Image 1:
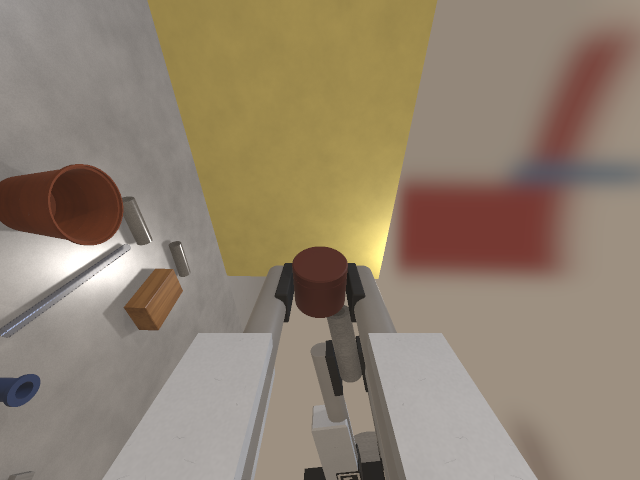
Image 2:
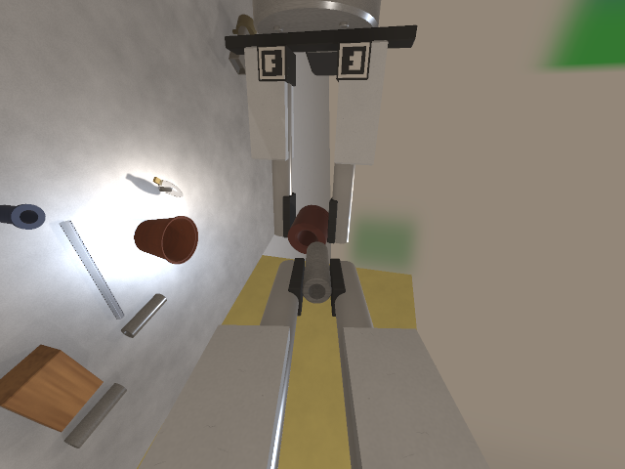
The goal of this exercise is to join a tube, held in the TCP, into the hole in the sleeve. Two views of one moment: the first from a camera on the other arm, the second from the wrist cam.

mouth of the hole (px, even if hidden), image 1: (319, 297)
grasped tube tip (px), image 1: (337, 311)
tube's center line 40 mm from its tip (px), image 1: (349, 366)
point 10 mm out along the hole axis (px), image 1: (319, 309)
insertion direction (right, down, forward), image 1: [0.00, -0.82, -0.57]
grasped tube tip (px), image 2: (317, 251)
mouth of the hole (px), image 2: (306, 239)
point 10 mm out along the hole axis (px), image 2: (302, 249)
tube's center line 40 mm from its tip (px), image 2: (316, 285)
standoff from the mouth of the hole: 11 mm
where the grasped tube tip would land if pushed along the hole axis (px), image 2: (320, 241)
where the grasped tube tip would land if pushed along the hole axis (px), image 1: (338, 298)
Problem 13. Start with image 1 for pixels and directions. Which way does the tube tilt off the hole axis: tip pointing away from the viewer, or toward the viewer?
away
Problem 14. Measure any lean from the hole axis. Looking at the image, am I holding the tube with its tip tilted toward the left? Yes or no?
Yes
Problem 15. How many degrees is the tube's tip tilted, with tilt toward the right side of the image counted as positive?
-13°
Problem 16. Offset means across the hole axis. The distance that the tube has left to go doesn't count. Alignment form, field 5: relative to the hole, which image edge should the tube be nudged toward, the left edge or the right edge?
Left edge
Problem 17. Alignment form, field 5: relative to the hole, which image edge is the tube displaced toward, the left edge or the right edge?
Right edge
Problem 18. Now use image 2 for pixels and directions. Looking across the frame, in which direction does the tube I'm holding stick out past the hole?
To the right.
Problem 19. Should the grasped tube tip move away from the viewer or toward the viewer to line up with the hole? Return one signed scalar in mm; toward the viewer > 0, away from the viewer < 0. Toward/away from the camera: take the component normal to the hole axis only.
-3
